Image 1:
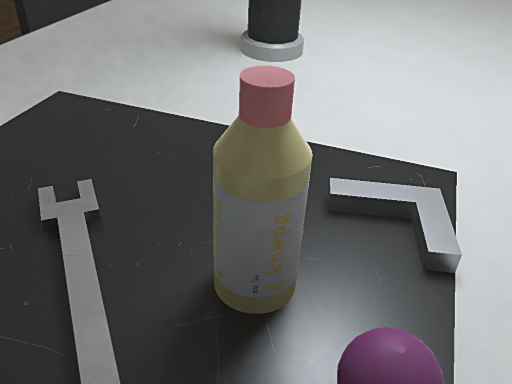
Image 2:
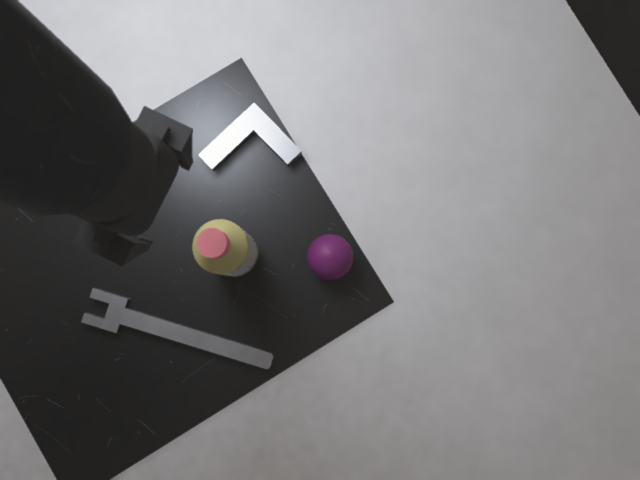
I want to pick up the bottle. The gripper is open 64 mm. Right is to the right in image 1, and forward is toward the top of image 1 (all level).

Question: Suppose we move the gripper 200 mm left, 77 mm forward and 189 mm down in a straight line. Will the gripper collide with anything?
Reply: No
